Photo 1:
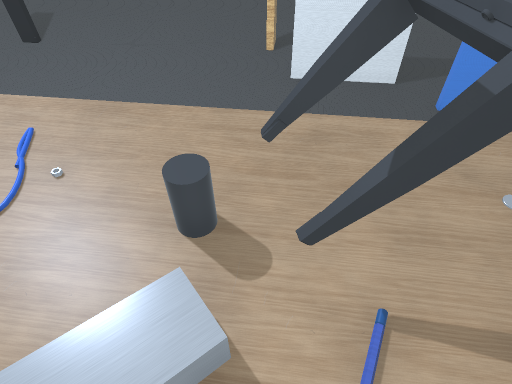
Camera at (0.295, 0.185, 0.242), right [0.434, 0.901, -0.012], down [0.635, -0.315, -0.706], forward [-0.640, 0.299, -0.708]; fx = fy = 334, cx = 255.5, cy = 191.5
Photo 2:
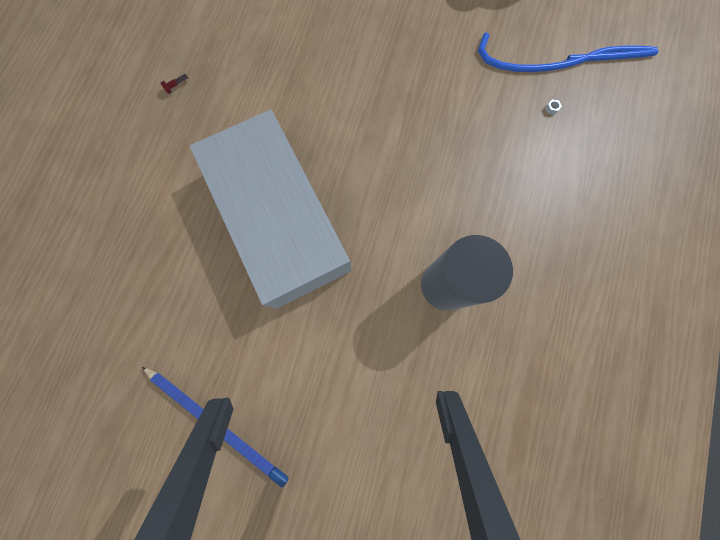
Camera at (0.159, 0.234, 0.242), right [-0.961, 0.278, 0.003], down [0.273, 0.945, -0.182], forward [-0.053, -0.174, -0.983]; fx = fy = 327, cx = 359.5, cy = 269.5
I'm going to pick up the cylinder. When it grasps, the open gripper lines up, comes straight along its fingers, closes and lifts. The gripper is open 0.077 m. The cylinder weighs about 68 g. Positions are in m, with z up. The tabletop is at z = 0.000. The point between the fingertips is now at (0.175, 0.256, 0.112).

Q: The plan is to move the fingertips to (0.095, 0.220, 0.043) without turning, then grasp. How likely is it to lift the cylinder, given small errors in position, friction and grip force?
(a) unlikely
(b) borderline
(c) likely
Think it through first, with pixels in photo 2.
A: Open fingertips: (389, 280) and (513, 276)
Their height above the table: 0.043 m
Way in: clear.
The fingers overlap it by 0.028 m from their tips.
Width at the pads: 0.037 m
Once gripped, the pads press on it head-on.
Weight: about 68 g
Center of mass: (459, 278)
The pads can hold that.
Answer: c

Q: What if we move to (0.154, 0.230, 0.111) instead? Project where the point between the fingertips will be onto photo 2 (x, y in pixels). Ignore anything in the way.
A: (368, 315)

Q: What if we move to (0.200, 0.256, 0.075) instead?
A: (291, 398)

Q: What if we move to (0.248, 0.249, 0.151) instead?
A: (37, 486)

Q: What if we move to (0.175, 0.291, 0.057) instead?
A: (359, 444)
